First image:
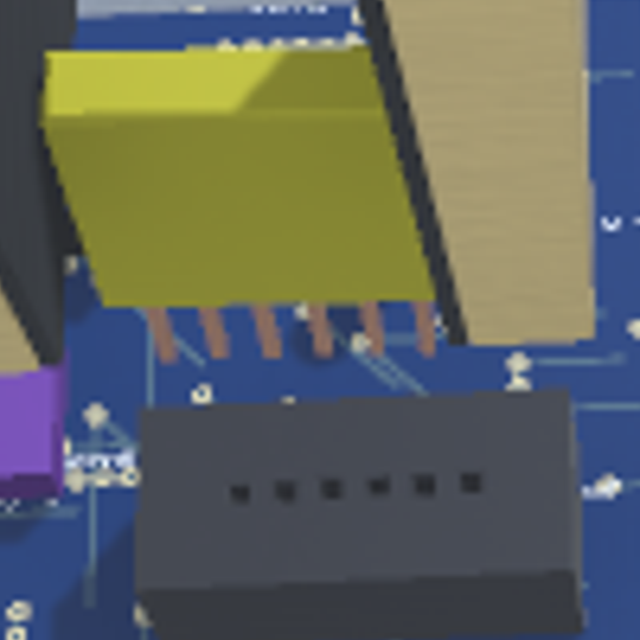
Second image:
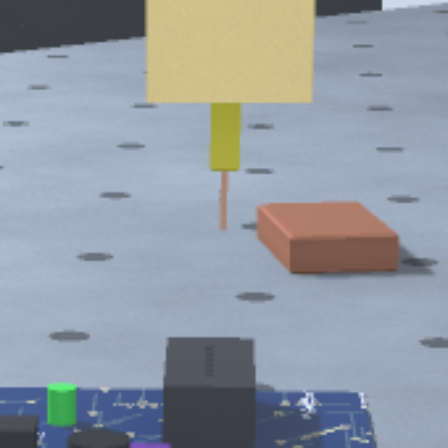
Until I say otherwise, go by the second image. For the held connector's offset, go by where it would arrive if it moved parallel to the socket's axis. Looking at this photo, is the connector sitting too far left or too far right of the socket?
It's sitting too far right.
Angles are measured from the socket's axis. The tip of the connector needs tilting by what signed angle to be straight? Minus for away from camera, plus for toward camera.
-3°
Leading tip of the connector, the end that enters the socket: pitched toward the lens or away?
Toward the lens
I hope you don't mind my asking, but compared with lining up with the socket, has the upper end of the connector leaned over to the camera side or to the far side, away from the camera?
Far side
